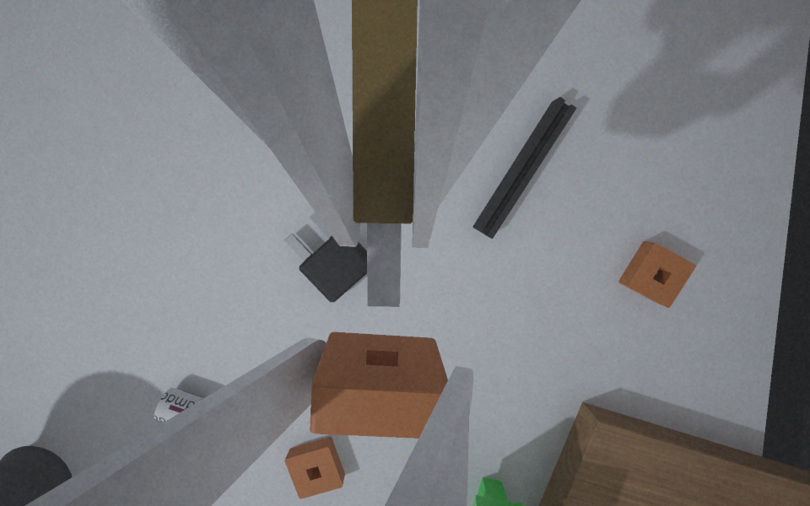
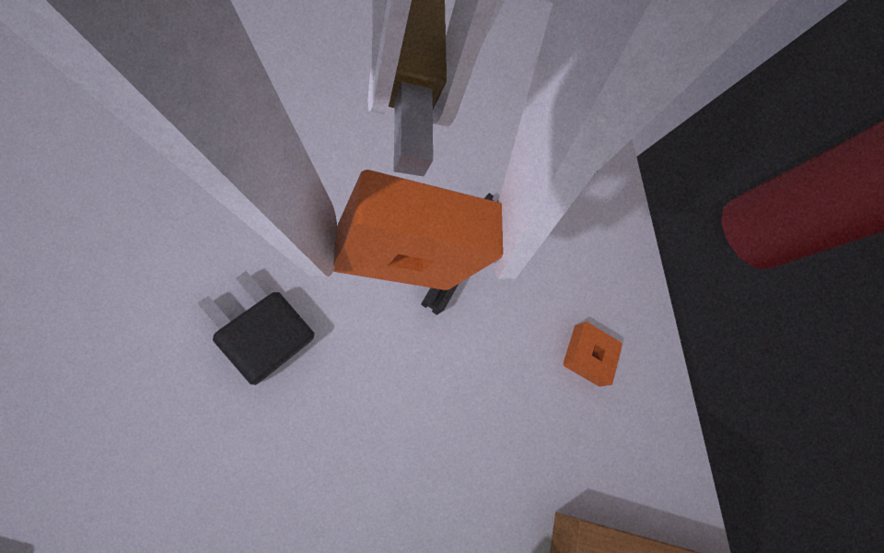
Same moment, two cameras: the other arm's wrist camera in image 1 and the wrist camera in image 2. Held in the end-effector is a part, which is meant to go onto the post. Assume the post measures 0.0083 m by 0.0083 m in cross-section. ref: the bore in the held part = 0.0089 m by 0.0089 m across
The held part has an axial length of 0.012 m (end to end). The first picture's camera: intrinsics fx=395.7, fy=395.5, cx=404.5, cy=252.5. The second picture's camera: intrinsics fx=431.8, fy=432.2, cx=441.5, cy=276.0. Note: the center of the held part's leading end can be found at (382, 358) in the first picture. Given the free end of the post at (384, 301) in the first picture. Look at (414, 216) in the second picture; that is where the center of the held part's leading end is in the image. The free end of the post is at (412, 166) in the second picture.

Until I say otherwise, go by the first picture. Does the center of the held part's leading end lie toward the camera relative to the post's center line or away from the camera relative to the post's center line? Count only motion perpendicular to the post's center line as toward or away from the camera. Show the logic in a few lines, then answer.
The first picture: leading end at (382, 358), post at (384, 301)
The second picture: leading end at (414, 216), post at (412, 166)
Let g be the gap along the axis, d the offset away from the first picture's camera, and s the offset to the right in the first picture
s ≈ -0.3 mm
In the first picture it looks 15.0 mm out along the axis: 0.95 g - 0.3 d = 15.0
In the second picture it looks 11.9 mm out along the axis: 0.86 g + 0.49 d + 0.17 s = 11.9
Solving: g = 15.1 mm, d = -2.1 mm
Answer: Toward
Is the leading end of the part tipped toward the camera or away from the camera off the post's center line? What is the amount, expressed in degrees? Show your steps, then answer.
Leading end at (382, 358)
10 mm back along its center line: (380, 391)
If it were straight, that would be at (382, 392)
The difference has a component of 0.1 px away from the camera
At about 1.92 px/mm, that's 0.1 / 1.92 = 0.1 mm
Its rear end leans asin(0.1 / 10) = 1° that way, so its leading end points toward the camera
Answer: Toward, 1 degree
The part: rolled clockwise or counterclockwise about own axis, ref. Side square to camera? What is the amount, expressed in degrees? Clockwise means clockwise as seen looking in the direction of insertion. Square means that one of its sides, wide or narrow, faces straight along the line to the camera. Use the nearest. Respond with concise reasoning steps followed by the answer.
Across its leading end, its midline runs from (321, 354) to (442, 361)
Square to the camera, that would run from (322, 353) to (442, 362)
So it's rolled about 2° clockwise
Answer: Clockwise, 2 degrees
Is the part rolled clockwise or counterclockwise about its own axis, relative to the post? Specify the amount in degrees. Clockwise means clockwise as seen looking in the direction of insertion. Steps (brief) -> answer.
Across its leading end, its midline runs from (321, 354) to (442, 361)
Matched to the post, that would run from (322, 352) to (443, 363)
So it's rolled about 4° clockwise
Answer: Clockwise, 4 degrees
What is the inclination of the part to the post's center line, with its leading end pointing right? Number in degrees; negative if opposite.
4
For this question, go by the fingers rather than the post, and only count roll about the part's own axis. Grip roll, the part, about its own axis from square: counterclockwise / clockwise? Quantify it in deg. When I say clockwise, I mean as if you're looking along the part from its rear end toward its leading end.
Clockwise, 22 degrees
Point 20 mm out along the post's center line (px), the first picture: (383, 371)
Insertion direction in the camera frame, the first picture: [0.02, -0.98, -0.18]
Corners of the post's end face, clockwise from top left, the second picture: (401, 155), (433, 160), (423, 176), (393, 171)
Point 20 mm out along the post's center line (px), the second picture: (412, 238)
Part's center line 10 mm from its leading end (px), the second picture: (411, 255)
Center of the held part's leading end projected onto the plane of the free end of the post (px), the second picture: (414, 162)
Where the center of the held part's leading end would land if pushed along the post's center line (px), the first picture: (383, 304)
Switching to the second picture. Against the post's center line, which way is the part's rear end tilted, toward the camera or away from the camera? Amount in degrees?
Toward, 1 degree
